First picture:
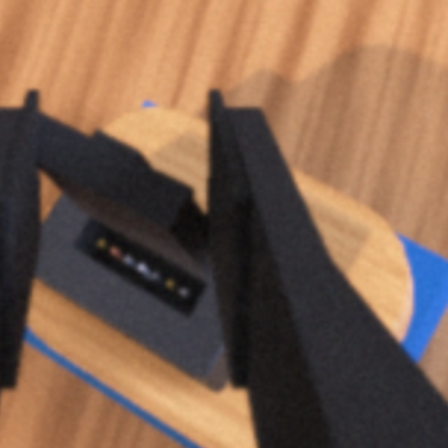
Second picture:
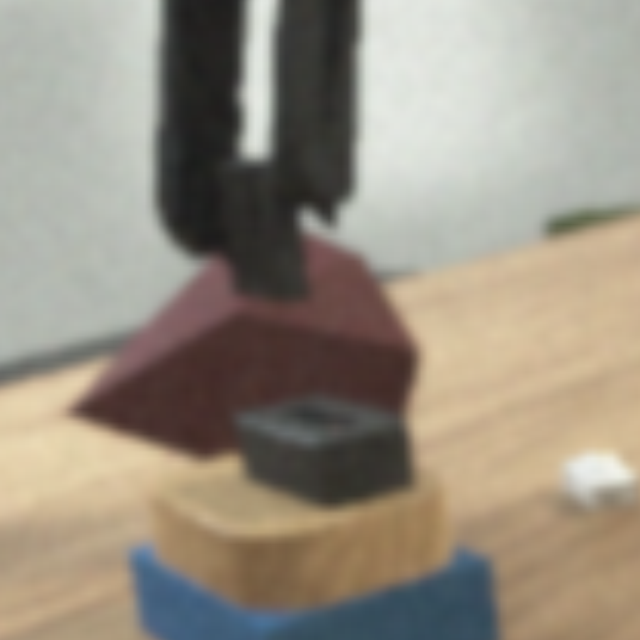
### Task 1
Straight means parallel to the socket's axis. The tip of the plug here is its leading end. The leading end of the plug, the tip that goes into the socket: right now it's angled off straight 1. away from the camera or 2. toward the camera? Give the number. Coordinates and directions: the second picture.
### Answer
1
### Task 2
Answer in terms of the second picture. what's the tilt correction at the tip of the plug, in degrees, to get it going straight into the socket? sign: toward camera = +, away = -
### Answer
+2°
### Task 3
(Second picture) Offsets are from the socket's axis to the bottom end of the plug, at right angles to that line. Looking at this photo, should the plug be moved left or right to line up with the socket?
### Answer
It should be moved right.
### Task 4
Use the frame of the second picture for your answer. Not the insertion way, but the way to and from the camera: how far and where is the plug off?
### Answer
5.1 mm too far from the camera
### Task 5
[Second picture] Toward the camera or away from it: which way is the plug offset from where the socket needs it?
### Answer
Away
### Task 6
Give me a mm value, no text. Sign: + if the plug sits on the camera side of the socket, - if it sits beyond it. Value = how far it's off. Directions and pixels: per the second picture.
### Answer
-5.1
